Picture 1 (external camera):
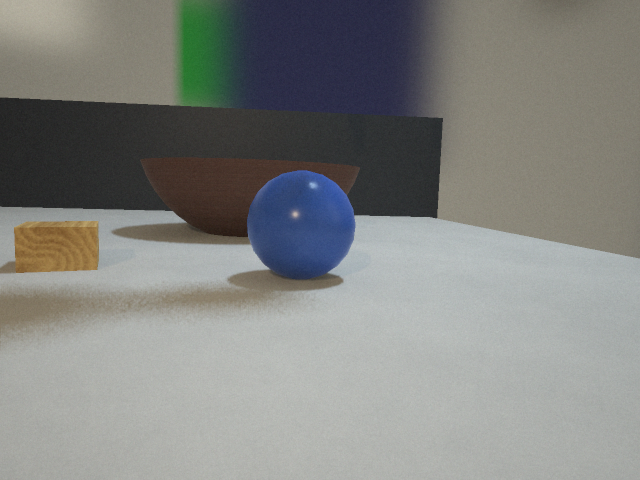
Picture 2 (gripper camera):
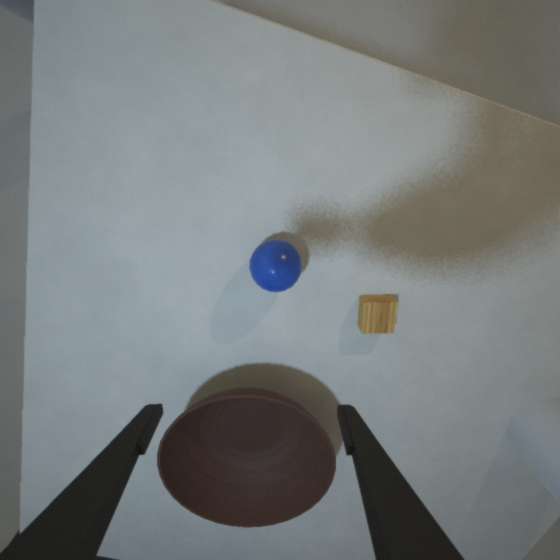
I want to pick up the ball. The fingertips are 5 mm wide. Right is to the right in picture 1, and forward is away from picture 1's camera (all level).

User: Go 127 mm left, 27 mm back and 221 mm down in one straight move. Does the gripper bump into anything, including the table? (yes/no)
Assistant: yes
